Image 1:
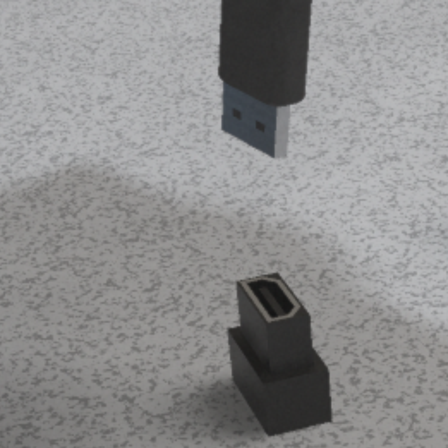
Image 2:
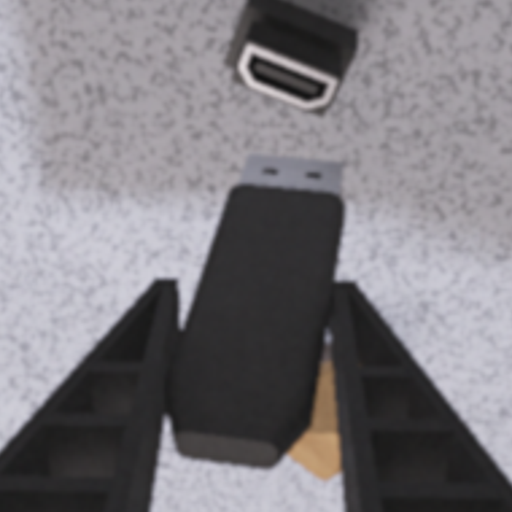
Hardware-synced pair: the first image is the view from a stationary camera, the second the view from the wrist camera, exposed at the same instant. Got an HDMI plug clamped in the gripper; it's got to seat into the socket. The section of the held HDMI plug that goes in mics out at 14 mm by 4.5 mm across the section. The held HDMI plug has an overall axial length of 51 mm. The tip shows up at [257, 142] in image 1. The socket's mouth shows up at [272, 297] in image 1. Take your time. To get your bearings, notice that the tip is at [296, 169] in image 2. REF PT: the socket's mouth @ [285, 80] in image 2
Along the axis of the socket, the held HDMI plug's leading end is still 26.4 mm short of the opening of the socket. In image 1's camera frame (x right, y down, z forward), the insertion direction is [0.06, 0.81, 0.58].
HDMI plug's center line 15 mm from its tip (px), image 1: [263, 53]
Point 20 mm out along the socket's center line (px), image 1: [262, 189]
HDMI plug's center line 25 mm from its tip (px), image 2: [267, 284]
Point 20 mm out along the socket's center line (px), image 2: [276, 133]
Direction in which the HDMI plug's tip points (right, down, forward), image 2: [0.17, -0.66, 0.73]
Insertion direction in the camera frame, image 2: [0.08, -0.58, 0.81]
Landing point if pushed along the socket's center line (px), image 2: [305, 95]
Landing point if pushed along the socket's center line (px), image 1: [271, 286]
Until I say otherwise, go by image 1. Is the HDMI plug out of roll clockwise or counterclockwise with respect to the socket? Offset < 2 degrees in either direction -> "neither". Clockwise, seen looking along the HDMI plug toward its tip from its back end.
Counterclockwise
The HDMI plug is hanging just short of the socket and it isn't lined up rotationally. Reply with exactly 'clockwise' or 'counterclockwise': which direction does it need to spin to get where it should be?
clockwise
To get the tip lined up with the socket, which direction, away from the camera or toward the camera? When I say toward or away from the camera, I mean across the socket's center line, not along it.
Toward
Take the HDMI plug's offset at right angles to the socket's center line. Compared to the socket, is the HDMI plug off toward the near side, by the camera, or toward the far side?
Toward the far side, 4.2 mm.
